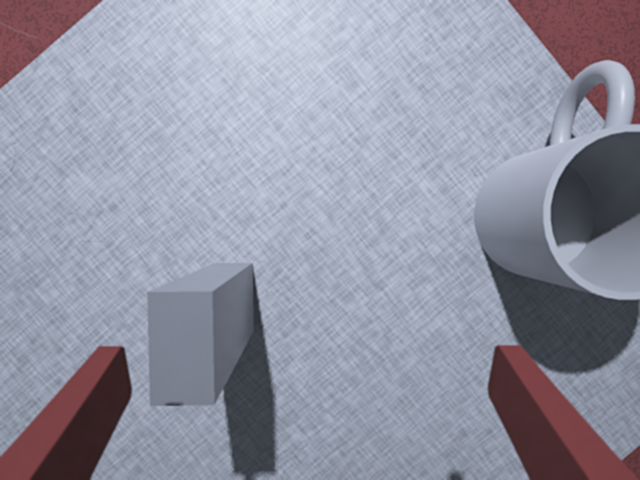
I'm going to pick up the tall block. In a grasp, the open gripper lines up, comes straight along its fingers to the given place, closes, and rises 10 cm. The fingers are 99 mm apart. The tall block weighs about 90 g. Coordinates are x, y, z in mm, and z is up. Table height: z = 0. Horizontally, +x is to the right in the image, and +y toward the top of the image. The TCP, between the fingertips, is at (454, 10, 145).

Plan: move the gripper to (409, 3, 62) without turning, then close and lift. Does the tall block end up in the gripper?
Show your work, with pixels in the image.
Open fingertips: (100, 325) and (319, 325)
Their height above the table: 62 mm
Way in: clear.
The fingers overlap it by 50 mm from their tips.
Width at the pads: 22 mm
Once gripped, the pads press on it head-on.
Weight: about 90 g
Center of mass: (214, 316)
The pads can hold that.
Answer: Yes.

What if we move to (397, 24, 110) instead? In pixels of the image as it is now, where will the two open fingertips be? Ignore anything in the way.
(0, 298) and (288, 298)

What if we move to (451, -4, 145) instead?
(116, 421) and (477, 418)

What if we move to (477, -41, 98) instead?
(241, 460) and (500, 458)

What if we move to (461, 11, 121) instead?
(178, 341) and (482, 340)
